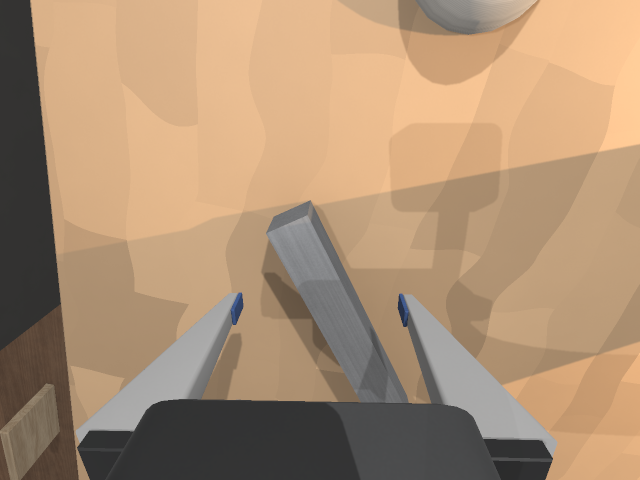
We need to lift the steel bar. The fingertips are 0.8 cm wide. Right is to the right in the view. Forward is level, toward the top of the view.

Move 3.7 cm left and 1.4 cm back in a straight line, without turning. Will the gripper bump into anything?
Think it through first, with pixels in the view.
Path of the gripper's tip: [320, 300] to [246, 322]
Height above the table: 3.8 cm to 3.8 cm
Nothing is in the way.
Answer: No
